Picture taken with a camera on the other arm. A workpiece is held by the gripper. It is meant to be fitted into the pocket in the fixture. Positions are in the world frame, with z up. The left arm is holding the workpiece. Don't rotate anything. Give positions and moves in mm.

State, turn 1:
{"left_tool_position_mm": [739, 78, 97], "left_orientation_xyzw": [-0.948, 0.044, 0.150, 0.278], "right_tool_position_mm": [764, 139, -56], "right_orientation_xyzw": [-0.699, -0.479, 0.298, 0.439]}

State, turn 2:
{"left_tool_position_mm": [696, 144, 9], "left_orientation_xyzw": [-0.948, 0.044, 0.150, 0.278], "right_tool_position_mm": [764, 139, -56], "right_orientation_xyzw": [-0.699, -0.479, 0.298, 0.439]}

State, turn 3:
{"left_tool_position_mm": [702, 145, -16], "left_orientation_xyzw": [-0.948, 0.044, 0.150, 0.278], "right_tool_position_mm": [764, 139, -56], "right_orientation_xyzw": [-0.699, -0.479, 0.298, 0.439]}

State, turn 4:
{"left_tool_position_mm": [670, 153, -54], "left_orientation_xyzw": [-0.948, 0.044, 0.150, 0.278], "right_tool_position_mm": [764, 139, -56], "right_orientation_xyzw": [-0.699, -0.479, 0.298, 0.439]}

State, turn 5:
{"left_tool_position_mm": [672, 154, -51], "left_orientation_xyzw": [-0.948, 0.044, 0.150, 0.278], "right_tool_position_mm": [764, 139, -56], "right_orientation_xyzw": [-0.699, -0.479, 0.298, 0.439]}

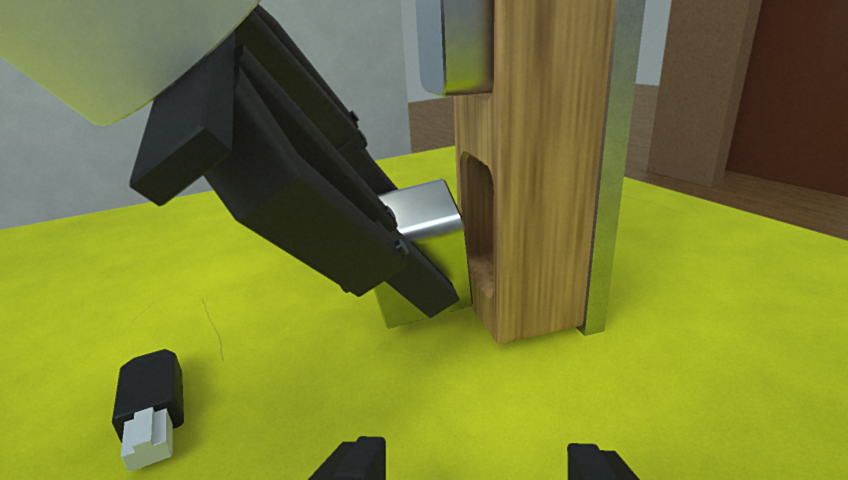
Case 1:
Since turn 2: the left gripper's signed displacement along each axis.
[-24, 10, -60]

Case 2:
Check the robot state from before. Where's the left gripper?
[672, 154, -51]

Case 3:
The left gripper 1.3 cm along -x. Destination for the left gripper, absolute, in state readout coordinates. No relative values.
[659, 154, -51]
